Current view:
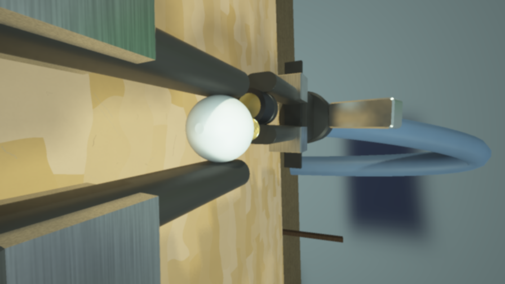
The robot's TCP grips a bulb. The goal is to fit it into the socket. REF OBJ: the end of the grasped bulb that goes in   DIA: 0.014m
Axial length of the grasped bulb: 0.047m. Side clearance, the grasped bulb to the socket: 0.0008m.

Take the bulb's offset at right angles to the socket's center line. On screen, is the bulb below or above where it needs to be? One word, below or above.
below
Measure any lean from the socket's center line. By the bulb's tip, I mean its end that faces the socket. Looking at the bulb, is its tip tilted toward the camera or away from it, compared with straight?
away
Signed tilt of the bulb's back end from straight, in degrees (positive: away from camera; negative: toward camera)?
-2°
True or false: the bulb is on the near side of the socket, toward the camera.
True
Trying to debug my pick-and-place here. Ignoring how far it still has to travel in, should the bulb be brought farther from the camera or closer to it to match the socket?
Farther
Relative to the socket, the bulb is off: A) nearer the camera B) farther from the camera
A
